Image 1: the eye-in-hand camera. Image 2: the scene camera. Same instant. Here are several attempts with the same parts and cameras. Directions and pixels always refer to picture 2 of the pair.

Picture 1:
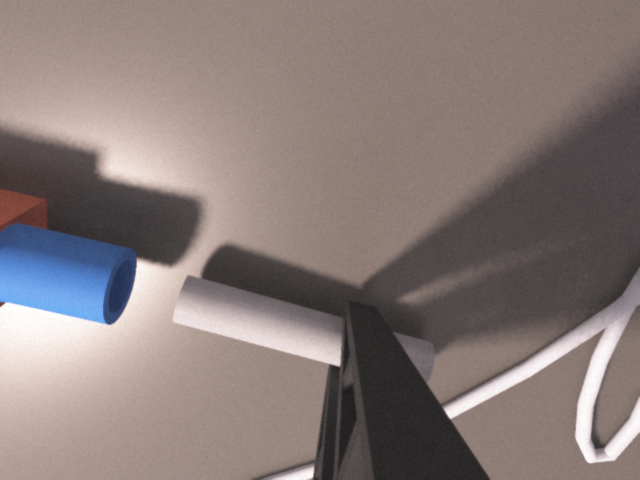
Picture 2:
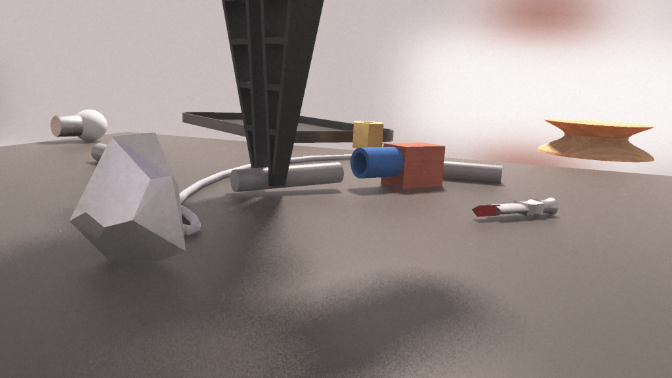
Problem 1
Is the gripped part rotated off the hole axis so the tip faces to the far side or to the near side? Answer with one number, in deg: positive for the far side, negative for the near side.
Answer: -5
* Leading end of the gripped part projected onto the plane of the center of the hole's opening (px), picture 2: [355, 171]
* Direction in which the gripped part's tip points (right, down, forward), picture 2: [0.86, -0.08, 0.51]

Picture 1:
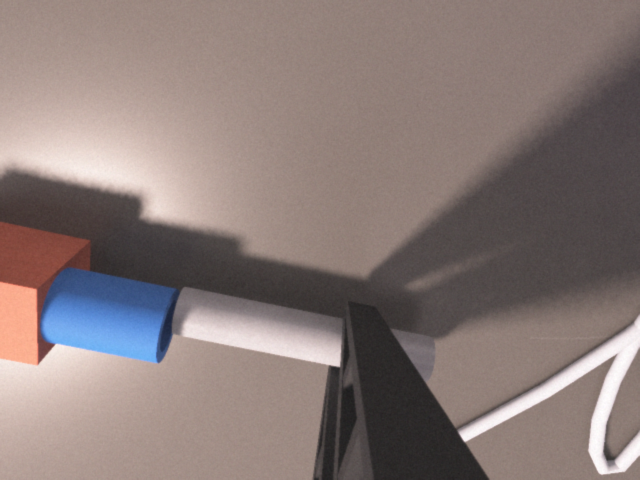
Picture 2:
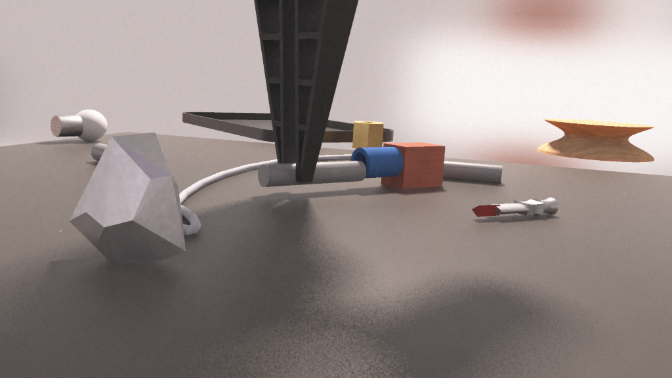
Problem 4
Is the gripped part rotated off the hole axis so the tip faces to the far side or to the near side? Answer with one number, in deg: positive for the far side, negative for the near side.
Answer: 0
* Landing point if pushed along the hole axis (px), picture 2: [361, 170]
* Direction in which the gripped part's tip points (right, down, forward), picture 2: [0.81, -0.06, 0.58]

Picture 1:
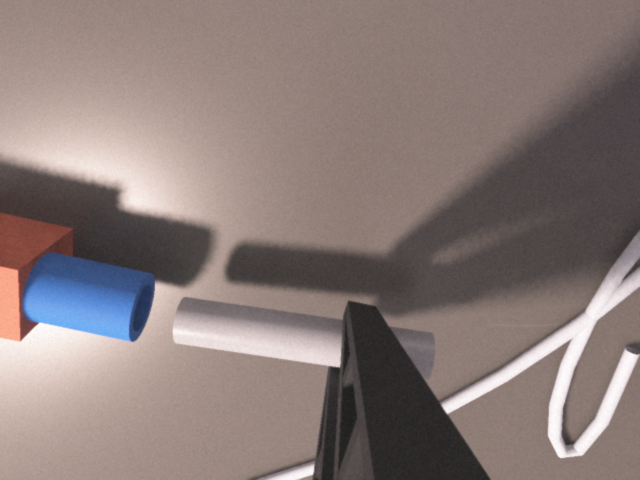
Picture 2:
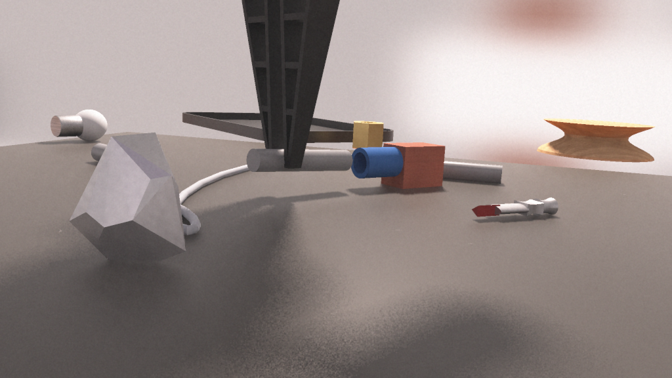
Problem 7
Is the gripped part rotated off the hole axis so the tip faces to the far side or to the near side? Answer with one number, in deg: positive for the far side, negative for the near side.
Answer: +6
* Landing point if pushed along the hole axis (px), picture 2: [360, 159]
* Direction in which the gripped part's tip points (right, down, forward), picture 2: [0.74, -0.03, 0.67]

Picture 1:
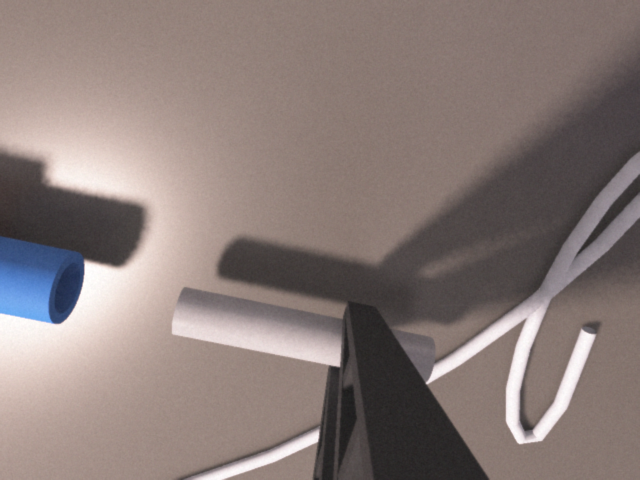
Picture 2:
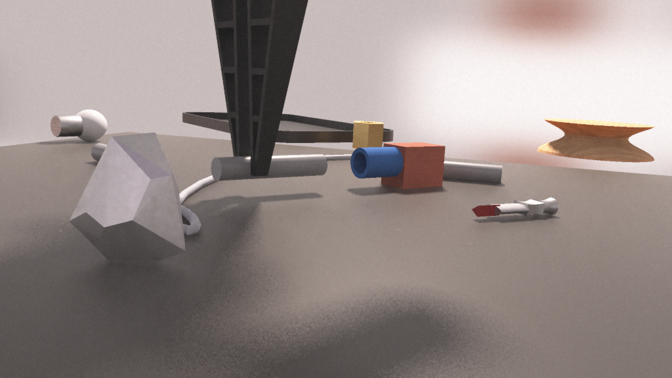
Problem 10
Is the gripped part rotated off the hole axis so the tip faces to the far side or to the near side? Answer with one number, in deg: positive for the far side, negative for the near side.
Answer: 0
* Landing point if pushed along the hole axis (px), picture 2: [359, 163]
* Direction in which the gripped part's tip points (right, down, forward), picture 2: [0.81, -0.06, 0.58]
